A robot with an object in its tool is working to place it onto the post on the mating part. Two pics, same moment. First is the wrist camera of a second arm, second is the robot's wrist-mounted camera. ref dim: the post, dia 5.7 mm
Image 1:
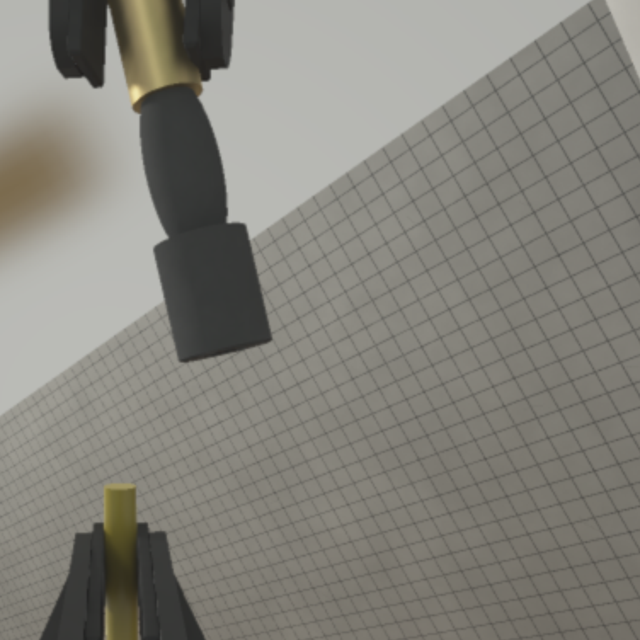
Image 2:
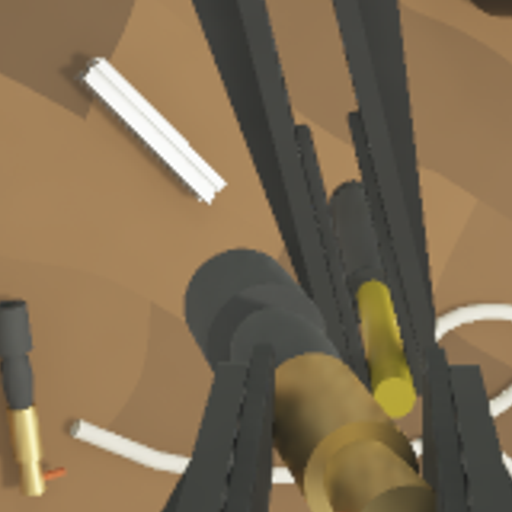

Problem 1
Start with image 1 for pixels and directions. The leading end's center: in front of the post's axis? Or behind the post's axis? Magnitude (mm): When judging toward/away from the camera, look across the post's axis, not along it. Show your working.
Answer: Image 1: leading end at (225, 352), post at (119, 486)
Image 2: leading end at (238, 302), post at (394, 397)
Let g be the gap along the axis, d the offset away from image 1's camera, and s the offset to the right in image 1
s ≈ 16.7 mm
In image 1 it looks 18.9 mm out along the axis: 0.98 g + 0.19 d - 0.01 s = 18.9
In image 2 it looks -15.1 mm out along the axis: 0.29 g + 0.96 d - 0.03 s = -15.1
Solving: g = 23.8 mm, d = -22.4 mm
Answer: 22.4 mm in front

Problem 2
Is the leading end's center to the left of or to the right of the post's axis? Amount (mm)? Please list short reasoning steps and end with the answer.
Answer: Leading end at (225, 352), post at (119, 486)
Gap along the axis ≈ 23.7 mm
Pushed straight on, it lands at (225, 515)
Its miss has a component of 104.8 px to the right
Scale that way ≈ 6.26 px/mm
Offset = 104.8 / 6.26 = 16.7 mm
Answer: 16.7 mm right

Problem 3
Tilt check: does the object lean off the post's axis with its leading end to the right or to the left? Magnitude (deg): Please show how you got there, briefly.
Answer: Leading end at (225, 352)
30 mm back along its center line: (178, 148)
If it were straight, that would be at (225, 136)
The difference has a component of 45.6 px to the left
At about 7.12 px/mm, that's 45.6 / 7.12 = 6.4 mm
Its rear end leans asin(6.4 / 30) = 12° that way, so its leading end points to the right
Answer: 12° right

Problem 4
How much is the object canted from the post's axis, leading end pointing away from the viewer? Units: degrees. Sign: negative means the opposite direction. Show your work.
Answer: If it were straight, the object would be seen about 88° from end-on
It's seen about 93° from end-on
Its rear end leans 93 - 88 = 5° away from the viewer, so its leading end points toward the viewer
Answer: -5
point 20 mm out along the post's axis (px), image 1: (118, 371)
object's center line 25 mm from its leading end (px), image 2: (283, 365)
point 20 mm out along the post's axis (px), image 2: (404, 443)
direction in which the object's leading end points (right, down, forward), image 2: [-0.26, -0.18, 0.95]
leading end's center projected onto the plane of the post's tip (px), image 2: (245, 263)

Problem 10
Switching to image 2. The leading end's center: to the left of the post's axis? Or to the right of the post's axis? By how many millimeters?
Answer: 20.5 mm left

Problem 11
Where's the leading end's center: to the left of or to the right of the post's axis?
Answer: left
